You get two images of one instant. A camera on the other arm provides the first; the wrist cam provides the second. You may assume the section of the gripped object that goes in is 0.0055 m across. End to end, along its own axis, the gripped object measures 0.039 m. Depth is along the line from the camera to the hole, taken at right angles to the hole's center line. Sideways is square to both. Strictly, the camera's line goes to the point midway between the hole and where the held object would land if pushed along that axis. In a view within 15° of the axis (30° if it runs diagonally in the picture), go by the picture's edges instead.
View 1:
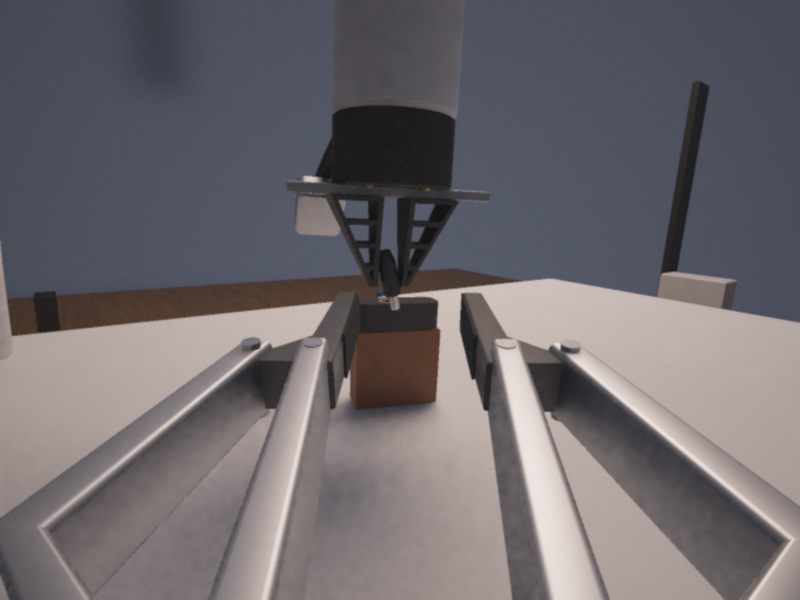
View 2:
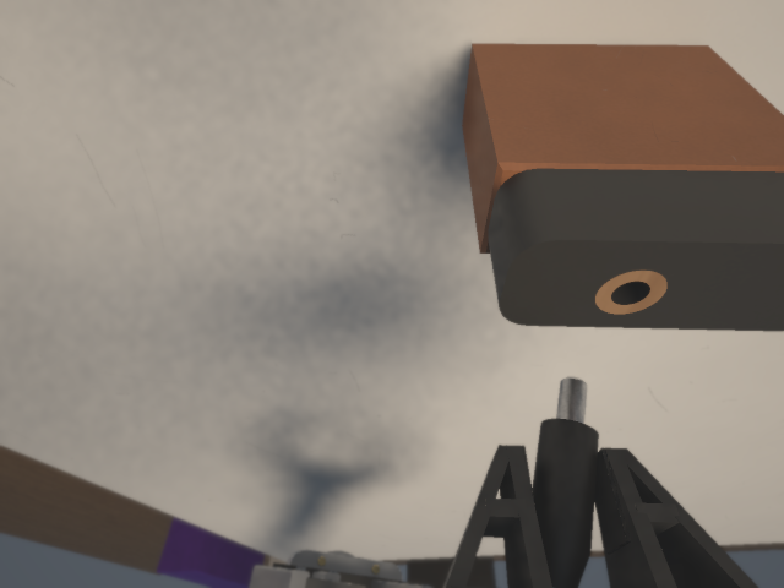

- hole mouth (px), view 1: (386, 300)
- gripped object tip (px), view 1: (395, 309)
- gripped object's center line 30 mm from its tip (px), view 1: (387, 265)
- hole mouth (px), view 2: (630, 293)
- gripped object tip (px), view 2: (574, 380)
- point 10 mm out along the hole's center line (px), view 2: (650, 341)
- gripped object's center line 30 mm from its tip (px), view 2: (558, 529)
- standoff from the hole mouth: 1 mm
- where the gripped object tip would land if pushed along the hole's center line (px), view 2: (573, 377)
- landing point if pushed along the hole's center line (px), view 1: (395, 310)
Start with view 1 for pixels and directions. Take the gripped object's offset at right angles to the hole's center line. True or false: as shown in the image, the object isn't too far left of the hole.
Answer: True
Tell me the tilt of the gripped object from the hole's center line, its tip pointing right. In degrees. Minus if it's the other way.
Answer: 12
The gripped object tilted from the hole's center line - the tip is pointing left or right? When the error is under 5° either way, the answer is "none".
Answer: right
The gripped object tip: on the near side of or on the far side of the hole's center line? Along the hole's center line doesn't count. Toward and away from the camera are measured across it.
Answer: near side
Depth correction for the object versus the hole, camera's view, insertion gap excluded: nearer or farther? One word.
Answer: farther
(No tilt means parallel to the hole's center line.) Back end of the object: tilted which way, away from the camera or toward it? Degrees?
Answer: Toward the camera, 13°
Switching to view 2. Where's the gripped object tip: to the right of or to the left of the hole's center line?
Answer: left
